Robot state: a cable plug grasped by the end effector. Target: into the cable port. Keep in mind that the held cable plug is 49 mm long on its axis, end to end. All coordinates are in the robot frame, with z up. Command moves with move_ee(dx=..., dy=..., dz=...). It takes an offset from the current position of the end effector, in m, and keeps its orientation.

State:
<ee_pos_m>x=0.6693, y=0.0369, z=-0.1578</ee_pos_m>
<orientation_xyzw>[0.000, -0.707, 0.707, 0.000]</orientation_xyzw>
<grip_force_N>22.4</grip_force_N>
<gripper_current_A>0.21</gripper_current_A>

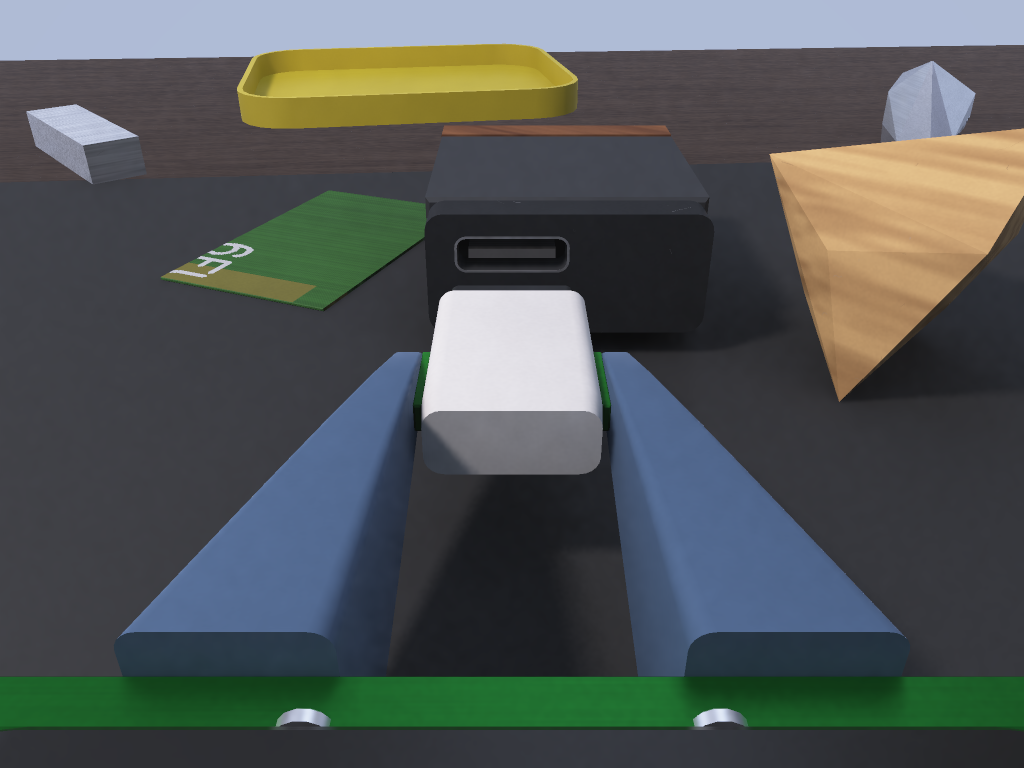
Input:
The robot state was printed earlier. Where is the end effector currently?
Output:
x=0.6693, y=0.0369, z=-0.1578
